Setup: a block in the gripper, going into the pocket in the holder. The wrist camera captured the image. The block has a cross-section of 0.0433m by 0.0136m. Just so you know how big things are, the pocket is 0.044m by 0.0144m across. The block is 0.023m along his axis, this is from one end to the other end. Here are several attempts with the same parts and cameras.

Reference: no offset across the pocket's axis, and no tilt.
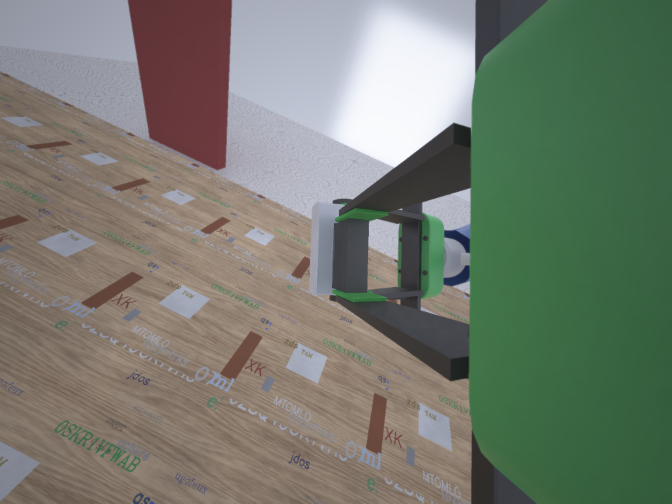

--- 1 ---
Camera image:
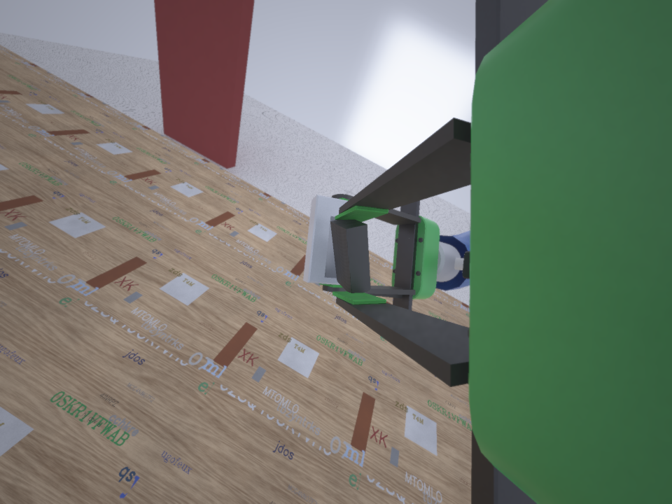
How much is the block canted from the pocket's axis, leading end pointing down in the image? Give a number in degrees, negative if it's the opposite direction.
-19
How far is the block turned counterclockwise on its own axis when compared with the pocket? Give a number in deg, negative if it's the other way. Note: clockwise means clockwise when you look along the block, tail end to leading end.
20
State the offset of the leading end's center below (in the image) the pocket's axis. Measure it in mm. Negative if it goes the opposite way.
2
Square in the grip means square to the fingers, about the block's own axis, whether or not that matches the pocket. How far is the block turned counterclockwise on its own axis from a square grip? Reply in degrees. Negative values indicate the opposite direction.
17
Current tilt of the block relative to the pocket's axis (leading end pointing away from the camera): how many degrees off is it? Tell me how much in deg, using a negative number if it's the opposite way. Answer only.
-3
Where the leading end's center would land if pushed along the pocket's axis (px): [337, 250]
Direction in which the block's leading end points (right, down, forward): [-0.39, -0.30, 0.87]

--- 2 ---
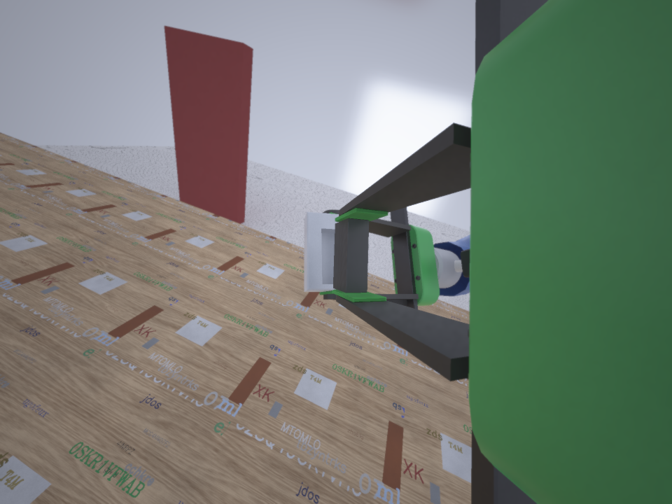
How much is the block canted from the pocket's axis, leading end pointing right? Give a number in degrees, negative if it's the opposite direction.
-5
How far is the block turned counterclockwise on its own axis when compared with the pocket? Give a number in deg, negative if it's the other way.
0
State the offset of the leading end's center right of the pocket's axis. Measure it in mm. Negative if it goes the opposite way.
3
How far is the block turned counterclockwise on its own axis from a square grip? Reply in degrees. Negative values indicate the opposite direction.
0
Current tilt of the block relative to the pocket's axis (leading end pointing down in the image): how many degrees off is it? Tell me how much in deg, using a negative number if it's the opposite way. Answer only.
-12
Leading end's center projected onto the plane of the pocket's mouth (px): [334, 262]
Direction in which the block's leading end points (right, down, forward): [-0.34, 0.03, 0.94]

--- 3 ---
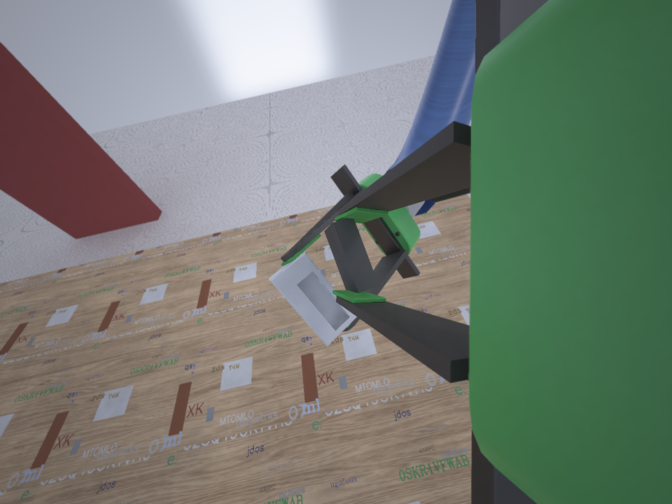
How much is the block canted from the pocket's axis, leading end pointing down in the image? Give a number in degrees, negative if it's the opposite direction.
4
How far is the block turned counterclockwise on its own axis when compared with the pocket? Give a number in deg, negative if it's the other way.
-20
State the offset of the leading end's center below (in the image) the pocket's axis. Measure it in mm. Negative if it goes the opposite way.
-33
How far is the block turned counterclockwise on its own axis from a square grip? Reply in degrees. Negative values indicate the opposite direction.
21
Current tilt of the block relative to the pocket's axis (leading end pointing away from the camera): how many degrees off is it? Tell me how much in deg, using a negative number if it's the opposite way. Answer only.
6
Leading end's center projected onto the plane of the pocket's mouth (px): [338, 257]
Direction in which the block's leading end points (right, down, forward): [-0.26, 0.13, 0.96]

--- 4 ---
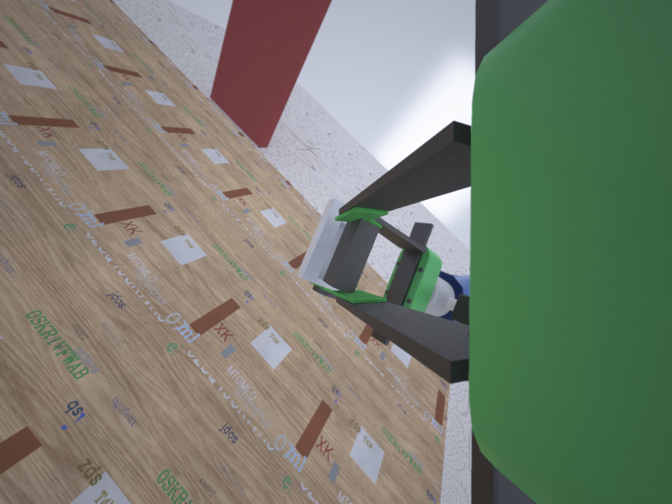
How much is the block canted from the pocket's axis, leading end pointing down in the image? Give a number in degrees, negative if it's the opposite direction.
0
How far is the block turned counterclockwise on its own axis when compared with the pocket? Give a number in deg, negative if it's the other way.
0
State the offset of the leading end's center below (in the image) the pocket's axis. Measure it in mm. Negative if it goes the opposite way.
0
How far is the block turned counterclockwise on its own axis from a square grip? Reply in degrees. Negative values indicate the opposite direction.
-20
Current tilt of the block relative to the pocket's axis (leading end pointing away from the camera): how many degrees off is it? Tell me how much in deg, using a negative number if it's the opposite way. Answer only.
0
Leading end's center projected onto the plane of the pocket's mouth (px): [338, 253]
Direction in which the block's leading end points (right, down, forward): [-0.31, -0.05, 0.95]

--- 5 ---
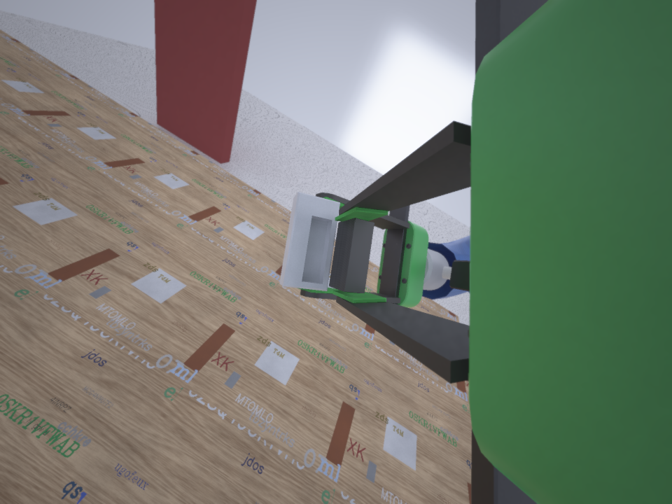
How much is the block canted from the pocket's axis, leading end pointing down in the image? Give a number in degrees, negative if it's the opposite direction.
-1
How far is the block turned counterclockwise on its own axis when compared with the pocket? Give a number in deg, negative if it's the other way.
0
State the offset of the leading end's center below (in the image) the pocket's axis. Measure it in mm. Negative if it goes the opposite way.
4
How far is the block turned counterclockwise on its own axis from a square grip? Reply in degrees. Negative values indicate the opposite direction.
-7
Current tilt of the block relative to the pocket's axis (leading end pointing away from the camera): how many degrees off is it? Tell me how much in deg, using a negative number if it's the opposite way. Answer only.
-3
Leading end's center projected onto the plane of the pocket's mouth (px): [340, 255]
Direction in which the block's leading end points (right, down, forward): [-0.41, 0.00, 0.91]

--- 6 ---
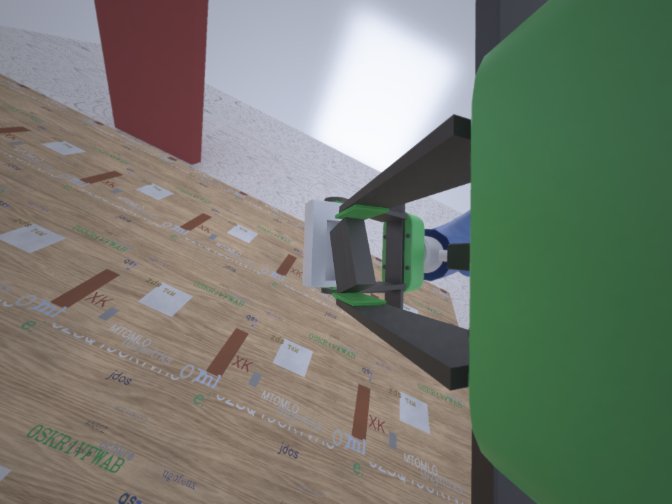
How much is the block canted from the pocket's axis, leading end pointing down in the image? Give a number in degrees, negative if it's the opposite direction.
20
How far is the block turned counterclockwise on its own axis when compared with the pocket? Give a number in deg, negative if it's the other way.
0
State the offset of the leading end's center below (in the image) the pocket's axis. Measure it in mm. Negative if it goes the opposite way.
8
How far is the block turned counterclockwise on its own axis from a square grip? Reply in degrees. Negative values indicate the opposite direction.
-1
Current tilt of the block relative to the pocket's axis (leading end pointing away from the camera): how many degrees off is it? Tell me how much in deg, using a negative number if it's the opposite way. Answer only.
-4
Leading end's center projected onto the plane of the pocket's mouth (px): [334, 261]
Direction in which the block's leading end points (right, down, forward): [-0.45, 0.37, 0.81]

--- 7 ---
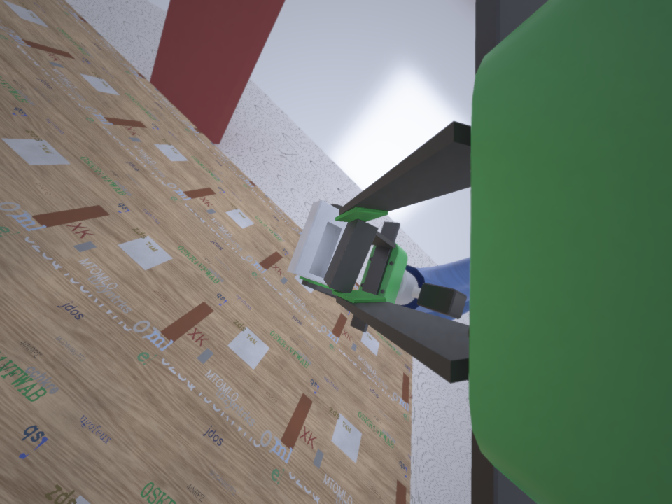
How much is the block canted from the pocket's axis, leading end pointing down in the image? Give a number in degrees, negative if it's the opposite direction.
-4
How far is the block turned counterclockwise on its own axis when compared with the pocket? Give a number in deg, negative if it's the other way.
0
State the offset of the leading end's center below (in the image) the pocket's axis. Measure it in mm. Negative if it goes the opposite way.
2
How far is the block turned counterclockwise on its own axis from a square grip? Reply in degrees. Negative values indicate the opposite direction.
-20
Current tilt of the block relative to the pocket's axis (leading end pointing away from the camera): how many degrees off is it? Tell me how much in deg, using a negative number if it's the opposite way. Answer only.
17
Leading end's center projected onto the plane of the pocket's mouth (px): [324, 252]
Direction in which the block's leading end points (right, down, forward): [-0.20, -0.08, 0.98]
